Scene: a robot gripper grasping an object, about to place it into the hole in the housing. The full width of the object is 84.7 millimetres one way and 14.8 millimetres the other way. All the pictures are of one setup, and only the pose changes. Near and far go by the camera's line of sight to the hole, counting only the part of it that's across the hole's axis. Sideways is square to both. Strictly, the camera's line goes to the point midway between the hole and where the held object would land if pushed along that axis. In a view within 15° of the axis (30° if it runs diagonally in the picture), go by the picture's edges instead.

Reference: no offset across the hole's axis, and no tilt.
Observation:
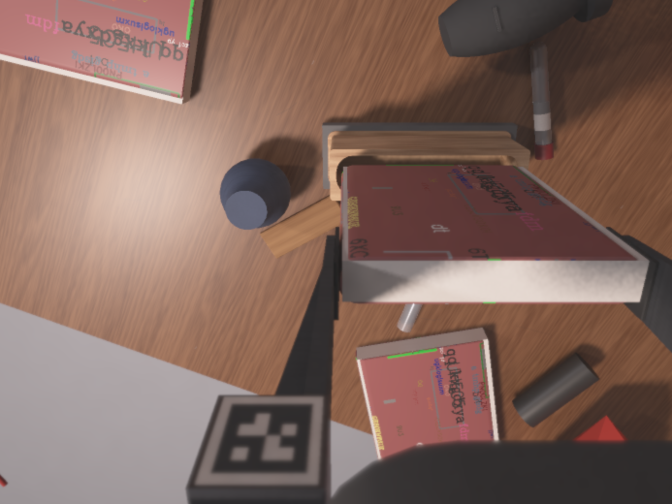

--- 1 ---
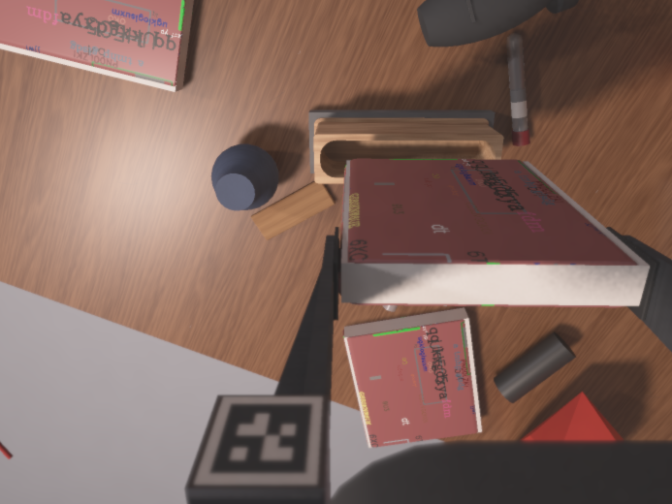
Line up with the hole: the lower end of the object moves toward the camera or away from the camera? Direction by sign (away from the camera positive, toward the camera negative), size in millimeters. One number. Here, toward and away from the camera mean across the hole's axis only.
-5.6
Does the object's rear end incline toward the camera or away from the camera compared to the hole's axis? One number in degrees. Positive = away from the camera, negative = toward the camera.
1.0
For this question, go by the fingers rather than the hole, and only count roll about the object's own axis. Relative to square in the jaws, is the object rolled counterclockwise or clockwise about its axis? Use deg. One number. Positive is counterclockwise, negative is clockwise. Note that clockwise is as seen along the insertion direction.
0.0
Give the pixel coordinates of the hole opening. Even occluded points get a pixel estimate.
[407, 159]

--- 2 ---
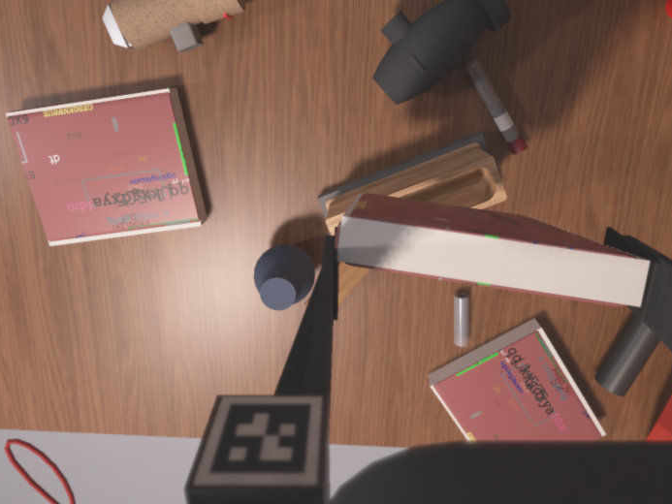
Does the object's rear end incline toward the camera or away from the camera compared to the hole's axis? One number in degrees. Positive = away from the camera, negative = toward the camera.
-10.8
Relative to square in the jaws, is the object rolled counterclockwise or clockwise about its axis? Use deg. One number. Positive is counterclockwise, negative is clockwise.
-7.8
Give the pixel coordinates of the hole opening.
[415, 209]

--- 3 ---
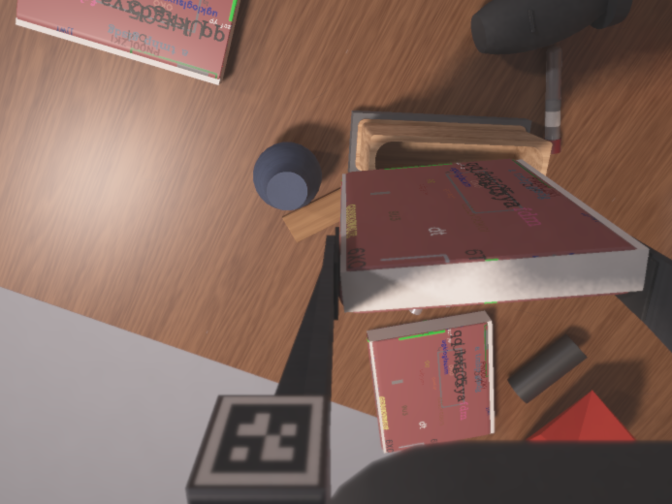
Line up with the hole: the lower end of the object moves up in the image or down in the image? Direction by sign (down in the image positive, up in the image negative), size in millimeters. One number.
-1.7
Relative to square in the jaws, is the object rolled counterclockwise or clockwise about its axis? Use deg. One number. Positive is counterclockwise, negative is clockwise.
4.9
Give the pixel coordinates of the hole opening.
[460, 163]

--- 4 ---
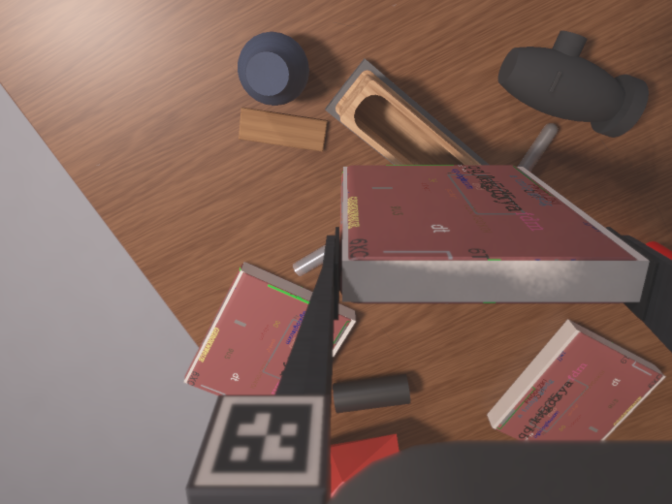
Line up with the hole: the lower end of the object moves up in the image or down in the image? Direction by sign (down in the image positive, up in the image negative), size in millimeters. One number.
-3.3
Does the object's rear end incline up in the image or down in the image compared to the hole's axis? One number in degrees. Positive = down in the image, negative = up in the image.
-0.8
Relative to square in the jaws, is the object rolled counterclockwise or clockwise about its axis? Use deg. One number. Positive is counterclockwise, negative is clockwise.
0.0
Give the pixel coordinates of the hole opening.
[425, 157]

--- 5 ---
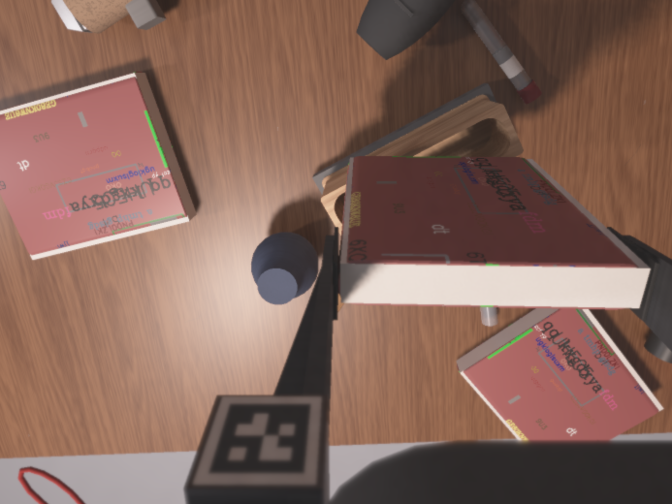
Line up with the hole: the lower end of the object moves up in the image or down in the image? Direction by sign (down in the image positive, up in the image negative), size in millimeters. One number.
3.0
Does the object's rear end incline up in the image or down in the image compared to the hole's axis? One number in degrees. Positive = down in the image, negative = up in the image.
6.5
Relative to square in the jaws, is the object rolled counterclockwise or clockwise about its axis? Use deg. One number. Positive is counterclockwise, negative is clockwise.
0.2
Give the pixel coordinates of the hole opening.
[419, 175]

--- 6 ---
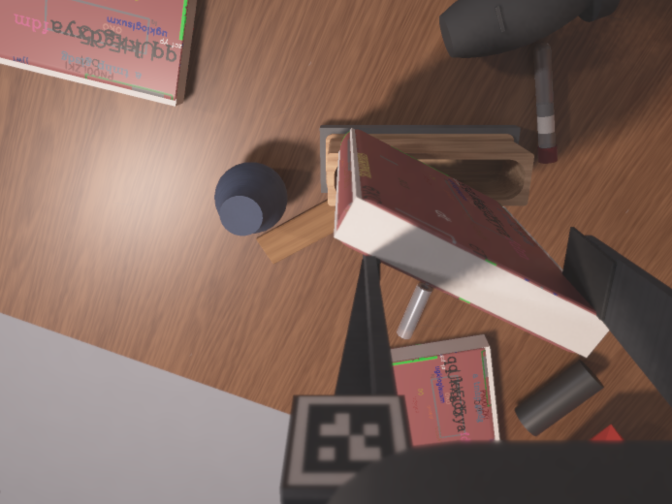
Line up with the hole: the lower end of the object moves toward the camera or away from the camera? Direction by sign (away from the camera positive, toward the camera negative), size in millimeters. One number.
1.6
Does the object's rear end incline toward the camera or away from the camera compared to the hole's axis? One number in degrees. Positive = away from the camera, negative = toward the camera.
0.0
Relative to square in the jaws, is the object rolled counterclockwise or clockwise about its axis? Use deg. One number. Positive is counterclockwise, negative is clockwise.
-27.5
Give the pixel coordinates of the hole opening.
[429, 180]

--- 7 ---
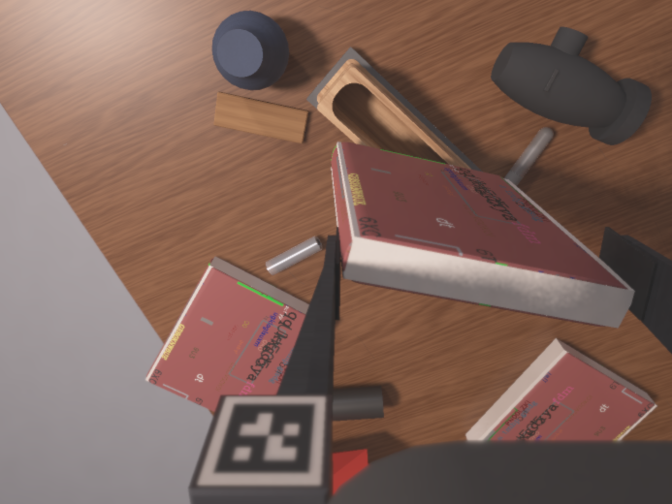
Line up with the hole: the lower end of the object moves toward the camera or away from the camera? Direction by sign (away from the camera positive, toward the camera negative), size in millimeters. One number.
-7.8
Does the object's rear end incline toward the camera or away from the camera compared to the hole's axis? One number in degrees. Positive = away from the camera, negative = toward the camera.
3.8
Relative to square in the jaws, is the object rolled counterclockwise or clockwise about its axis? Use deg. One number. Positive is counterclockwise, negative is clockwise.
-13.6
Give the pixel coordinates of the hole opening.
[407, 154]
